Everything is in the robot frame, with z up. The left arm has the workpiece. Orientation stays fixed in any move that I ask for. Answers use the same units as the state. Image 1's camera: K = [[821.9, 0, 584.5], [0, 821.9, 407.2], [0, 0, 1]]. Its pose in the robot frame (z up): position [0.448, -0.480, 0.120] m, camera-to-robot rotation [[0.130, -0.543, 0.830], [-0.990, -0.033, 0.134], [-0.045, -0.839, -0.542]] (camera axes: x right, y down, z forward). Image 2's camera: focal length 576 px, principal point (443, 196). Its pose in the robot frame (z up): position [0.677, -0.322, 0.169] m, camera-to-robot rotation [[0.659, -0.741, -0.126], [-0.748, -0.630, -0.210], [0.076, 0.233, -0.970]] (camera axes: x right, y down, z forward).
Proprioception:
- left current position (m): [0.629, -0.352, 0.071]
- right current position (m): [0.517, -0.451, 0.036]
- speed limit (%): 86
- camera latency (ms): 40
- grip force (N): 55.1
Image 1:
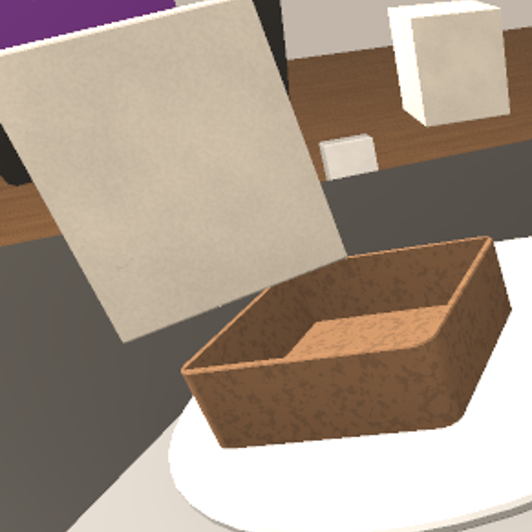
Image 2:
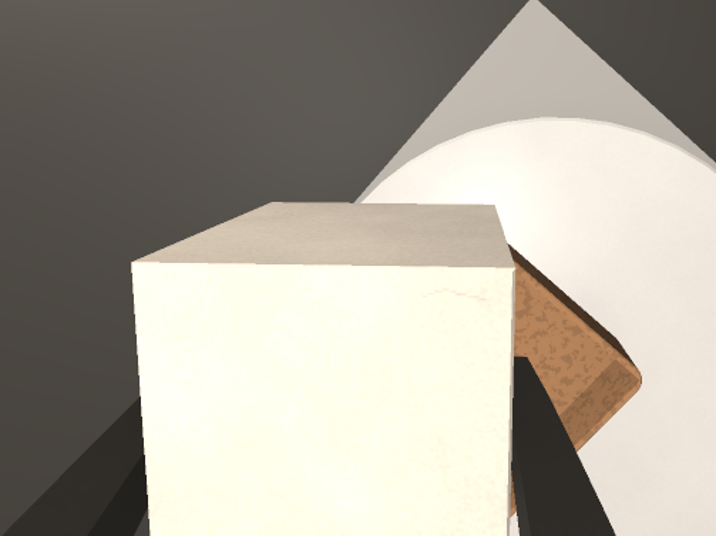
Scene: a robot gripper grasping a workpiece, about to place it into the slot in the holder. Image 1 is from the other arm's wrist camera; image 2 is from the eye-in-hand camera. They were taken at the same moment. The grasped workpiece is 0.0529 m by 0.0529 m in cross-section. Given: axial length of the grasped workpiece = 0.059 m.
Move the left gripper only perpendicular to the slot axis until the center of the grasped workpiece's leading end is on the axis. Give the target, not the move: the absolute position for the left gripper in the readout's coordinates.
[0.626, -0.385, 0.076]
